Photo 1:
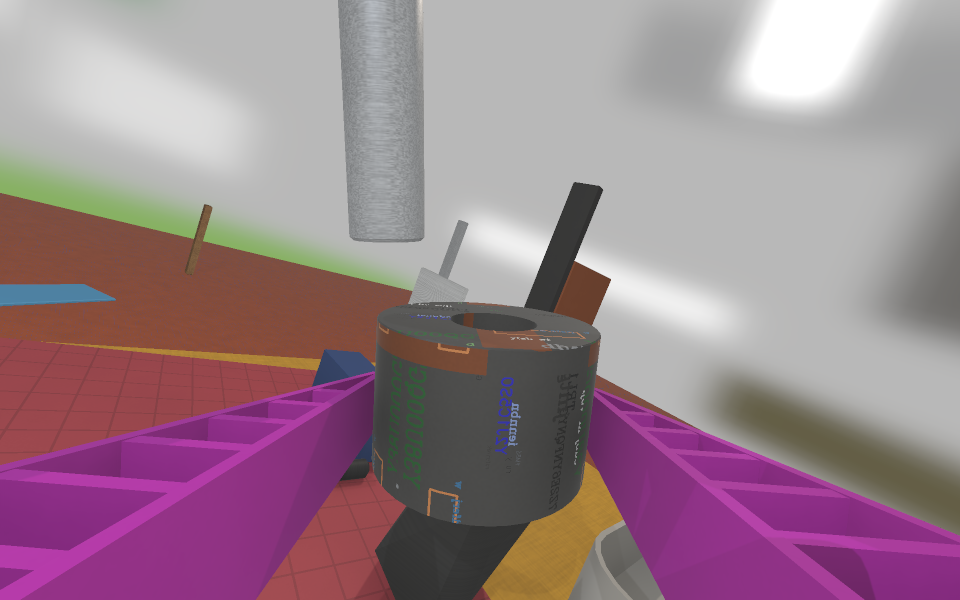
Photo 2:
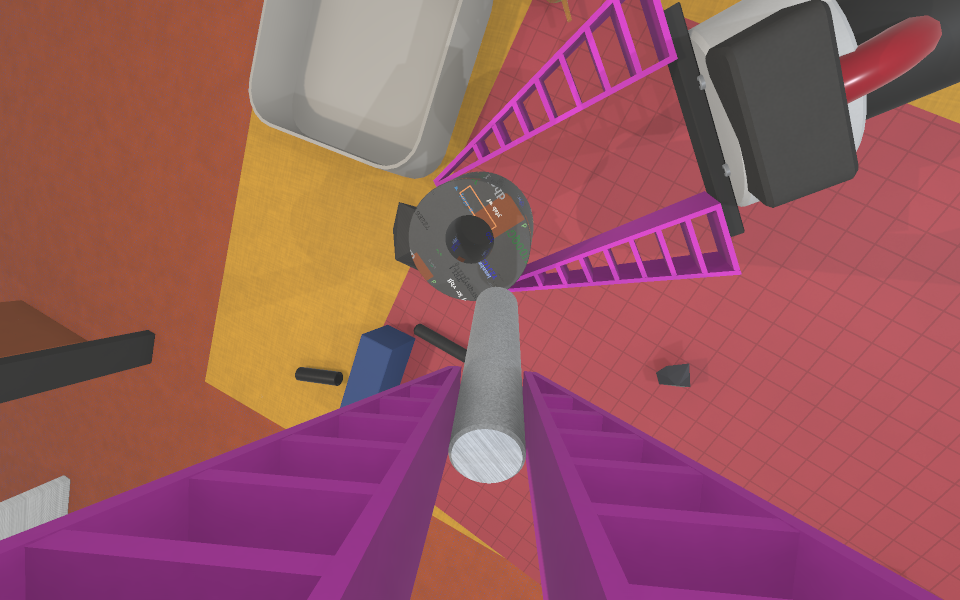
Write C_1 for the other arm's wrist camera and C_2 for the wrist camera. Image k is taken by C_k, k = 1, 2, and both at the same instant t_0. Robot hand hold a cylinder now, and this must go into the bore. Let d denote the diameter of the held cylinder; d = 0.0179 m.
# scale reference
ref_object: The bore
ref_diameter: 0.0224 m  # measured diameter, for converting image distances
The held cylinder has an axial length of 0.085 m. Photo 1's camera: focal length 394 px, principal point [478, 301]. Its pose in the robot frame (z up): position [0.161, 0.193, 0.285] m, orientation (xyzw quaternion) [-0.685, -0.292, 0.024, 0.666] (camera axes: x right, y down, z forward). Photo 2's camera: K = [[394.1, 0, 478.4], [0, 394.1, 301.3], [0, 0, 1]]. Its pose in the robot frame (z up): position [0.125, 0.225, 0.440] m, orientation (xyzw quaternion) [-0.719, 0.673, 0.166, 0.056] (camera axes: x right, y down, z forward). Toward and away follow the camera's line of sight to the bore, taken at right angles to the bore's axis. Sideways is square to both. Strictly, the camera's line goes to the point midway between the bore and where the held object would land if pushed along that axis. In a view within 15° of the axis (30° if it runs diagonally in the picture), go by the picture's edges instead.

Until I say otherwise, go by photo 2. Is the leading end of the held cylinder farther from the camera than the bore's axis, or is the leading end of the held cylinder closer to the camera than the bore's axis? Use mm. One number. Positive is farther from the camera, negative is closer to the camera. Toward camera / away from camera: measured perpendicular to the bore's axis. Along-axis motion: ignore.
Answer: 15.3
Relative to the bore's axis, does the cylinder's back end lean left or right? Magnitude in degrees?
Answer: 5° right
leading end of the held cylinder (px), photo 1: [387, 239]
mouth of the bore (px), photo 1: [493, 321]
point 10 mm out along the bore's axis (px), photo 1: [496, 282]
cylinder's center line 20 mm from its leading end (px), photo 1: [385, 153]
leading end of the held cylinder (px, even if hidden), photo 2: [496, 305]
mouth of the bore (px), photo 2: [469, 239]
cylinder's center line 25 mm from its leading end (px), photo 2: [494, 333]
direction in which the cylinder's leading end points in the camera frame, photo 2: [0.07, -0.40, 0.92]
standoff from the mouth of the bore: 18.6 mm
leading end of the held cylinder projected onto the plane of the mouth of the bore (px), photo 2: [501, 289]
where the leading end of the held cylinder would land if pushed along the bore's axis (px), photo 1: [384, 314]
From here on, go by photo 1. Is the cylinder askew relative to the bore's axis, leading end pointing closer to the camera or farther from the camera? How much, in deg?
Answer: 4° farther
